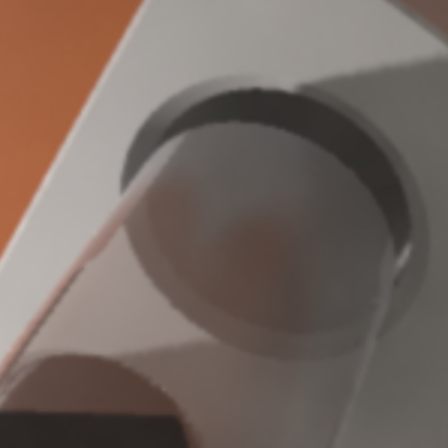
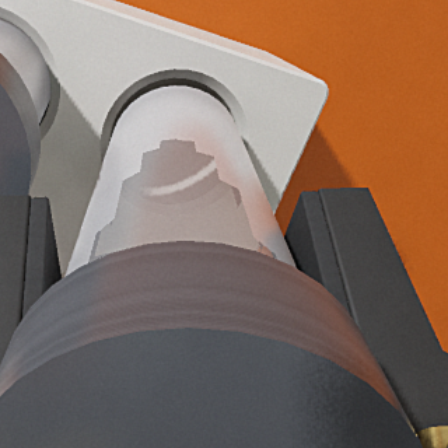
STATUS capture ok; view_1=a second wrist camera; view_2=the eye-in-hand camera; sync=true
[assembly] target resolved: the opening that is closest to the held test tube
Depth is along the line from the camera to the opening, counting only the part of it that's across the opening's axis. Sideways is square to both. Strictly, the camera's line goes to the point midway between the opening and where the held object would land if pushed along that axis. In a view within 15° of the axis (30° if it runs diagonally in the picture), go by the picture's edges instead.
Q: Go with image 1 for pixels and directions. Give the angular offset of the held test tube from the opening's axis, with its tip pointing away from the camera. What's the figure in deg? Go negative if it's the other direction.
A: -5.0
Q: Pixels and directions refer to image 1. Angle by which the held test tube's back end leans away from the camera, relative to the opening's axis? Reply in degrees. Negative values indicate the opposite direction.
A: 5.0
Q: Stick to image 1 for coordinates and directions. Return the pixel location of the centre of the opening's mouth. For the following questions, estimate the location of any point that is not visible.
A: [270, 224]
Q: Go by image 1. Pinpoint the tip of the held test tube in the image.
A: [262, 241]
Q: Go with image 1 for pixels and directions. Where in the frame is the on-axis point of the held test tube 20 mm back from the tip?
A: [195, 367]
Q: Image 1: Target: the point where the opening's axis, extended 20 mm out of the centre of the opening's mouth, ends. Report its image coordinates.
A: [211, 328]
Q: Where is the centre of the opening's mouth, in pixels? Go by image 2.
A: [174, 146]
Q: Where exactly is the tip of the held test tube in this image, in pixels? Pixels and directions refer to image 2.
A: [174, 150]
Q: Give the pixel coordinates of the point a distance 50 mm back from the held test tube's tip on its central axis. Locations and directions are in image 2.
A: [178, 259]
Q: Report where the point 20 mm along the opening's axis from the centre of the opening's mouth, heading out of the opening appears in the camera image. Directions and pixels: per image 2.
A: [185, 176]
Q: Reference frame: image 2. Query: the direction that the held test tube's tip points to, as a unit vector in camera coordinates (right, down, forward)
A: [0.08, -0.44, 0.89]
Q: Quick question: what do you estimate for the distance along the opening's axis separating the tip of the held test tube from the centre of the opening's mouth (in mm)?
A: 3 mm
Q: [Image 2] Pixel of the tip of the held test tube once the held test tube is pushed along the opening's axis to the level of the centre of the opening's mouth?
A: [173, 146]
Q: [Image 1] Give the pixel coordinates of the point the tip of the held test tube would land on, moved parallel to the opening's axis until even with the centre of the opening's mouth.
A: [270, 227]
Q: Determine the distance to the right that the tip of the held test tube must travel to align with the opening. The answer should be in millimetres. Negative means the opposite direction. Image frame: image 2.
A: 0
